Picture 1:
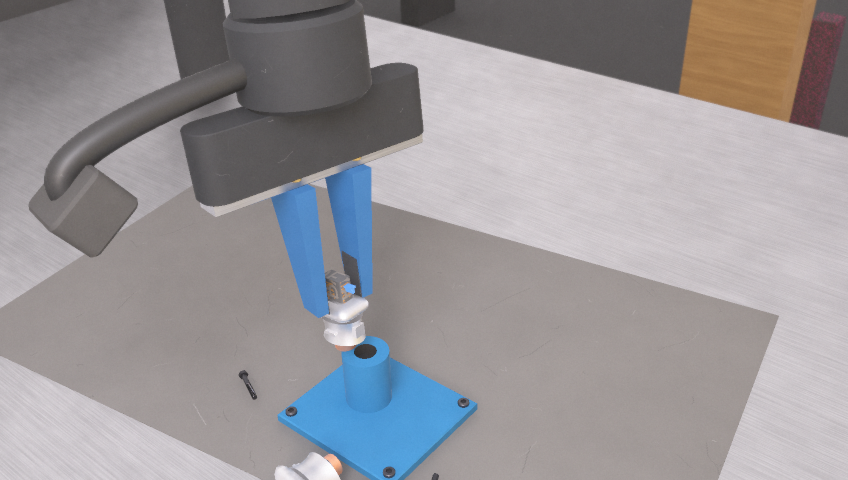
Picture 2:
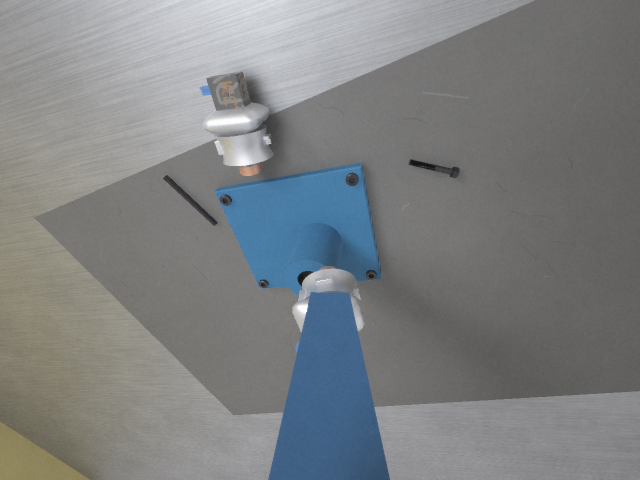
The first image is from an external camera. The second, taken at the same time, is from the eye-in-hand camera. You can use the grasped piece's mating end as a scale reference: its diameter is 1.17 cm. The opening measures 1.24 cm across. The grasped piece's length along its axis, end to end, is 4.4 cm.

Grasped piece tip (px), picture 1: (346, 345)
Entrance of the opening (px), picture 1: (365, 351)
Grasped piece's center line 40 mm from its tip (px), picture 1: (336, 281)
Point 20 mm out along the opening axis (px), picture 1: (363, 322)
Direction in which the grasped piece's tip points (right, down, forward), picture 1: [0.09, 0.88, 0.46]
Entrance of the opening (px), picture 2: (309, 280)
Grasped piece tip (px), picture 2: (329, 274)
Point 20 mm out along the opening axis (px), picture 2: (301, 311)
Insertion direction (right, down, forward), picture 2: [0.15, -0.57, 0.81]
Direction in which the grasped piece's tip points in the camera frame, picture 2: [0.03, -0.59, 0.81]
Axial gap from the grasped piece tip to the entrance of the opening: 0.8 mm
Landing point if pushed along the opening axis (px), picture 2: (329, 273)
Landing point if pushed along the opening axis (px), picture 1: (346, 346)

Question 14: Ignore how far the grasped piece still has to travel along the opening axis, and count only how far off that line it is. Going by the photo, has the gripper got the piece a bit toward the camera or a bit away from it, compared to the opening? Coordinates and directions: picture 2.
A bit toward the camera, 7.5 mm.

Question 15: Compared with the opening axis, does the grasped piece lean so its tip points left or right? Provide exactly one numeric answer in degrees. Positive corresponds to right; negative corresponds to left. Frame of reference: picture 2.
-7

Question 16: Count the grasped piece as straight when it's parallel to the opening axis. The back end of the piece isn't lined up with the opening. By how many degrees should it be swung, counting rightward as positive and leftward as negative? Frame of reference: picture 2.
-7°

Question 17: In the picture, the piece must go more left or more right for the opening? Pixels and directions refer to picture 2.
More left
